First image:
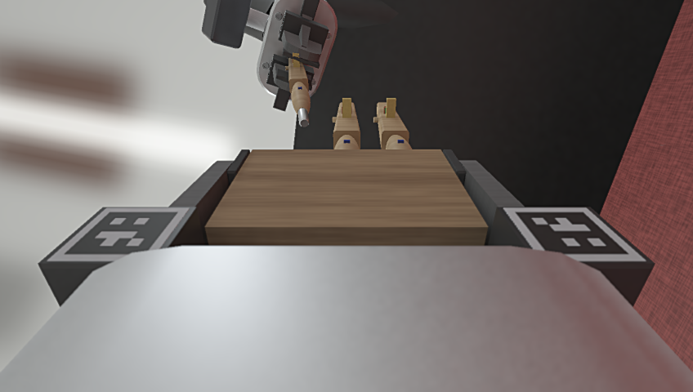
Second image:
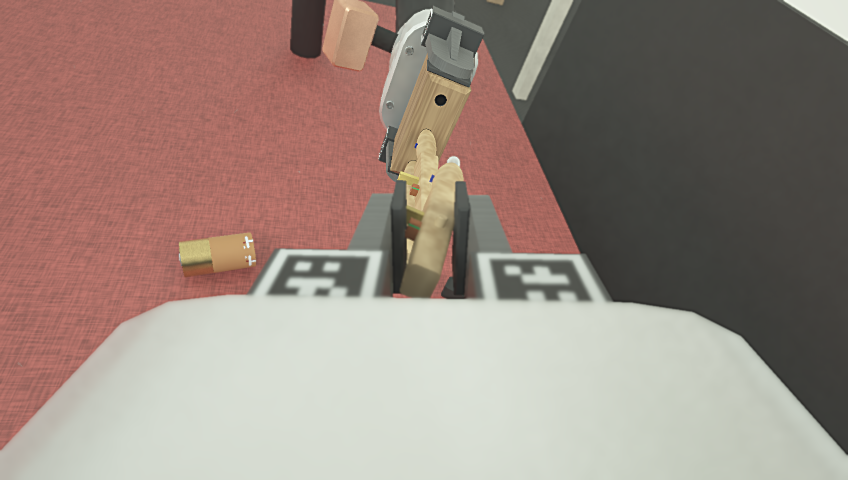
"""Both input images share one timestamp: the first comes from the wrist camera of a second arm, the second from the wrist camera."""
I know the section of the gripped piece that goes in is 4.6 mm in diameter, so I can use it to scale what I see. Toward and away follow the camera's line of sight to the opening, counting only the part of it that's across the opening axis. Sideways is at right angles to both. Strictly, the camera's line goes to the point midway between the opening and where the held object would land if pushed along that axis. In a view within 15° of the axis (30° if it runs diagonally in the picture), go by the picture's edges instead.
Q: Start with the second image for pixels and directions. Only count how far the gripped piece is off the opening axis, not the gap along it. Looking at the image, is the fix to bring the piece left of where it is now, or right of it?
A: The fix is to bring it left.

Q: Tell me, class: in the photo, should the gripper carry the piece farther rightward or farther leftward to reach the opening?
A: It should carry it farther leftward.

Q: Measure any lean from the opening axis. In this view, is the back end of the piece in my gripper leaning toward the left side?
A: Yes

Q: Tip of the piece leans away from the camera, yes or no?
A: Yes

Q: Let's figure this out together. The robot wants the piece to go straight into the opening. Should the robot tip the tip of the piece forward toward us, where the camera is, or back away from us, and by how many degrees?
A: Forward toward us, 13 degrees.

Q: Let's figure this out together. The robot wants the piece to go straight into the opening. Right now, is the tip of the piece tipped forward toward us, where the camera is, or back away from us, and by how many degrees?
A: Back away from us, 13 degrees.
